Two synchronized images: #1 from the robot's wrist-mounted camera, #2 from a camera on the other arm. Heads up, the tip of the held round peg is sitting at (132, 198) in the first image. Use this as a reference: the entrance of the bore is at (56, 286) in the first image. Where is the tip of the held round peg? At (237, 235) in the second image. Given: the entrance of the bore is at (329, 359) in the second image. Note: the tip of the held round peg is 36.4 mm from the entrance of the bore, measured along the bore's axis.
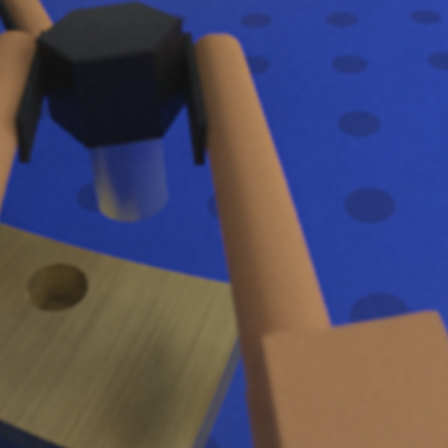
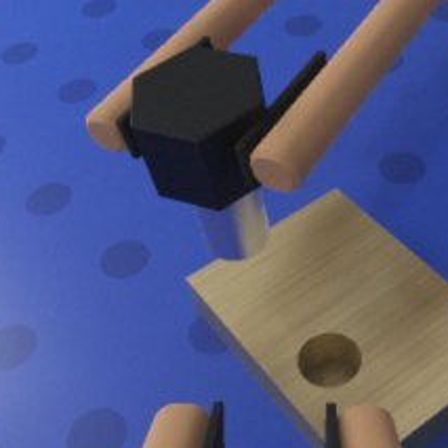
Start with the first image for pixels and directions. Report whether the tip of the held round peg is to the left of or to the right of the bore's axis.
Right
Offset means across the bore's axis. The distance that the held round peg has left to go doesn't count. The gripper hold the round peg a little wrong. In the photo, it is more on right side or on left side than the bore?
Right side
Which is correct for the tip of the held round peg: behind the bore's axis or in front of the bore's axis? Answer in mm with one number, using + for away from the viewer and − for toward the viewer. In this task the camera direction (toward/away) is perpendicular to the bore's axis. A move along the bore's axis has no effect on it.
-8.5
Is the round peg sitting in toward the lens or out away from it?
in
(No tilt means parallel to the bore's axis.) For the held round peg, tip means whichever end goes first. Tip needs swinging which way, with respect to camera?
Away from the camera.
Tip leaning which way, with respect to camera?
Toward the camera.
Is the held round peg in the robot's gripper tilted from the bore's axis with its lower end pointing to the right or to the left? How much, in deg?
1° left
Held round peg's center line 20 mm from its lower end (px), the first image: (122, 129)
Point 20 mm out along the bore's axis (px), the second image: (325, 317)
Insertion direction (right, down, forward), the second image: [0.08, 0.59, 0.80]
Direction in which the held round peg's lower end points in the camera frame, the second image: [0.11, 0.56, 0.82]
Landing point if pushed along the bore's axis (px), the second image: (257, 319)
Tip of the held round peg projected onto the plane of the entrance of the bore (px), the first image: (147, 290)
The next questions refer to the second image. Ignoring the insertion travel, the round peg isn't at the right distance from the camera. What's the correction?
Bring it closer to the camera.
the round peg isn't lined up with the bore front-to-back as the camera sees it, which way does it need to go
forward, toward the camera
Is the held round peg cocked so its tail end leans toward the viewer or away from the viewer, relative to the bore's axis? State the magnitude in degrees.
2° toward
